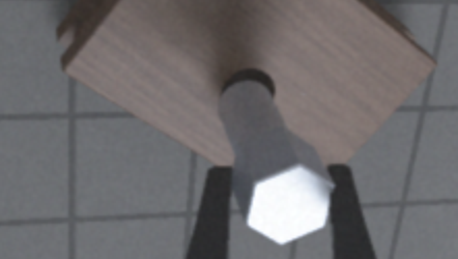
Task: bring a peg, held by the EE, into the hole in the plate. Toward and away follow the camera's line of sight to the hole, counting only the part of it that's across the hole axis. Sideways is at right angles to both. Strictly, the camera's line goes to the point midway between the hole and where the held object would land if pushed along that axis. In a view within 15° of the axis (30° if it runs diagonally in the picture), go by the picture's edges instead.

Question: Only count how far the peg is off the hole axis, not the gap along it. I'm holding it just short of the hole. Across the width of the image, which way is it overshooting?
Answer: To the left.
